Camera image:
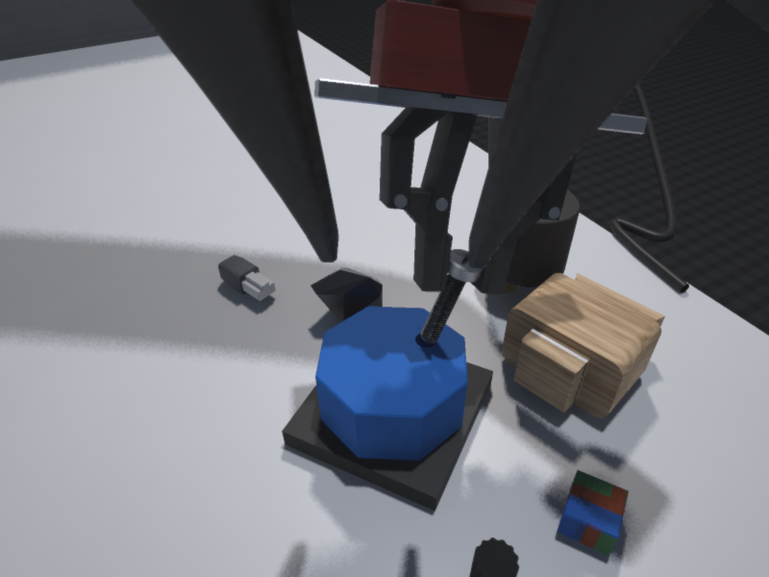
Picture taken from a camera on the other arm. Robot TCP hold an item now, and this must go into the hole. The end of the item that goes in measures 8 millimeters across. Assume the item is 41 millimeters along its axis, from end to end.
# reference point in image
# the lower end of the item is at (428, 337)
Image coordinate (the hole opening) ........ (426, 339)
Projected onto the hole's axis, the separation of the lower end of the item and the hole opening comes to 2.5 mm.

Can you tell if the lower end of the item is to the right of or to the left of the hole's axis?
right
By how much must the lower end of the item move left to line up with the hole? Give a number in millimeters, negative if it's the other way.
1
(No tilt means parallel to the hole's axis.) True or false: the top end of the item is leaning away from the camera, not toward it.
True
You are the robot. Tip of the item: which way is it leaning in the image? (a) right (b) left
b
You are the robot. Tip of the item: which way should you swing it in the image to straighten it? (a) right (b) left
a
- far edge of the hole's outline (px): (426, 332)
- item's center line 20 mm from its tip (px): (445, 301)
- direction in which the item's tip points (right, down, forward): [-0.31, 0.77, 0.56]
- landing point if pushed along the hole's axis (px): (428, 341)
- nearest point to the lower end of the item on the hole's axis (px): (426, 335)
